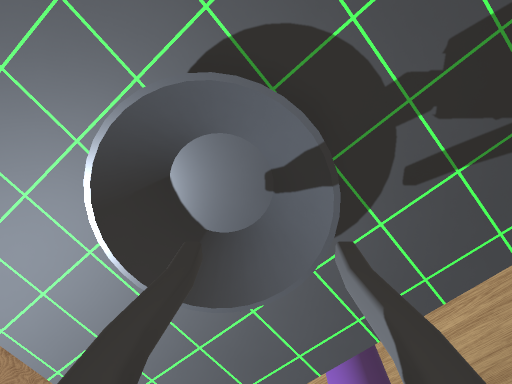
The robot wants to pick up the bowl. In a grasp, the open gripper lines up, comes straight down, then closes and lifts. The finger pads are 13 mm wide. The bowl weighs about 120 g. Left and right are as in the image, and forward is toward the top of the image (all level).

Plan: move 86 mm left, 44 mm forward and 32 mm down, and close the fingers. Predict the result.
It swings in the fingers, since they grip too far from its center of mass.
